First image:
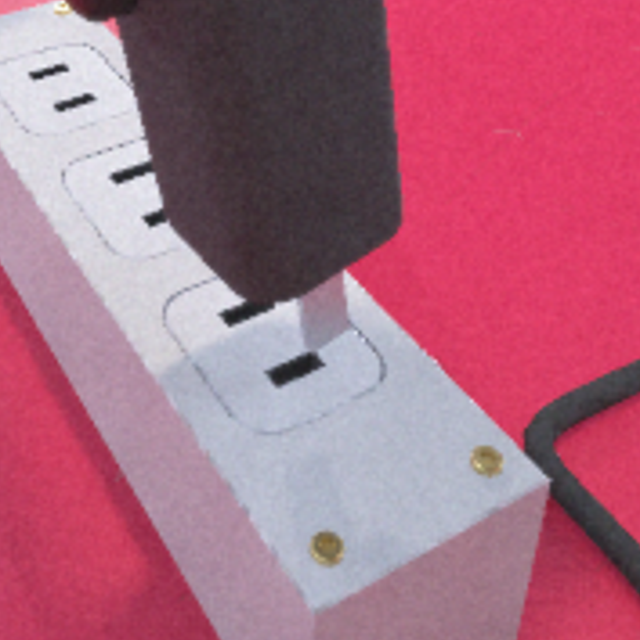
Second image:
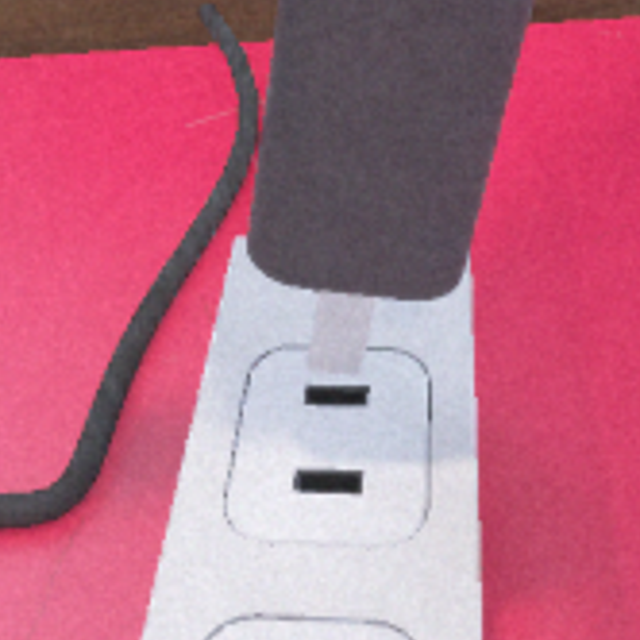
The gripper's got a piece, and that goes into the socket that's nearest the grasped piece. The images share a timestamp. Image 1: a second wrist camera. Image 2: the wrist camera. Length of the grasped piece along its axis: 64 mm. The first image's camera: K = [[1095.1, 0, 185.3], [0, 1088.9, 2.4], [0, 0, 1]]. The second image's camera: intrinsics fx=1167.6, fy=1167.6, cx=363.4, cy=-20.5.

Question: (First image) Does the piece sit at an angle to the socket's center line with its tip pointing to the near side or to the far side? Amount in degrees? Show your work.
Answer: Tip at (298, 310)
30 mm back along its center line: (268, 140)
If it were straight, that would be at (306, 125)
The difference has a component of 13.3 px to the near side
At about 4.92 px/mm, that's 13.3 / 4.92 = 2.7 mm
Its rear end leans asin(2.7 / 30) = 5° that way, so its tip points to the far side
So: far side, 5 degrees
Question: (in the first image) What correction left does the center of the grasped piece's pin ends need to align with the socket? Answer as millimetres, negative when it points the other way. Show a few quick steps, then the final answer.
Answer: Tip at (298, 310), socket at (270, 338)
Gap along the axis ≈ 11.1 mm
Pushed straight in, it lands at (295, 369)
Its miss has a component of 26.2 px right
Scale that way ≈ 7.19 px/mm
Offset = 26.2 / 7.19 = 3.6 mm
So: 3.6
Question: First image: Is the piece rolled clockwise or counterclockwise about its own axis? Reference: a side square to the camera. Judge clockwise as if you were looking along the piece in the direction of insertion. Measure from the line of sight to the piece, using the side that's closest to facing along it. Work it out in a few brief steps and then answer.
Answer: Across its tip, its midline runs from (278, 322) to (316, 298)
Square to the camera, that would run from (274, 313) to (321, 306)
So it's rolled about 29° counterclockwise
So: counterclockwise
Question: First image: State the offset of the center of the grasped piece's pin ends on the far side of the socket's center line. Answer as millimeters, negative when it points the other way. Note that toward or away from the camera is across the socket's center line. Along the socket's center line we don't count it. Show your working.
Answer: The first image: tip at (298, 310), socket at (270, 338)
The second image: tip at (334, 330), socket at (332, 436)
Let g be the gap along the axis, d the offset away from the first image's camera, and s the offset to the right in the first image
s ≈ 3.6 mm
In the first image it looks 3.8 mm out along the axis: 0.69 g + 0.72 d - 0.01 s = 3.8
In the second image it looks 12.1 mm out along the axis: 0.65 g - 0.57 d + 0.51 s = 12.1
Solving: g = 11.1 mm, d = -5.3 mm
So: -5.3
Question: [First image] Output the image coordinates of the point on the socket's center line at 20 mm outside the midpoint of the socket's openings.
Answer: (273, 230)
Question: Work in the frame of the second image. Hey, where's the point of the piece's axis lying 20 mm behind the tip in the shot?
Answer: (358, 204)
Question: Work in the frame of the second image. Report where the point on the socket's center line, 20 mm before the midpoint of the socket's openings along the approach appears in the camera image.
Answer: (326, 314)
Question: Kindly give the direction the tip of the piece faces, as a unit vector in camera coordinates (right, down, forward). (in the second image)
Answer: [-0.15, 0.86, 0.49]
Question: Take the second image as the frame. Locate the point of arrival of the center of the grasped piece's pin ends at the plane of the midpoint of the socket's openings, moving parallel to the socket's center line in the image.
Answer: (337, 395)
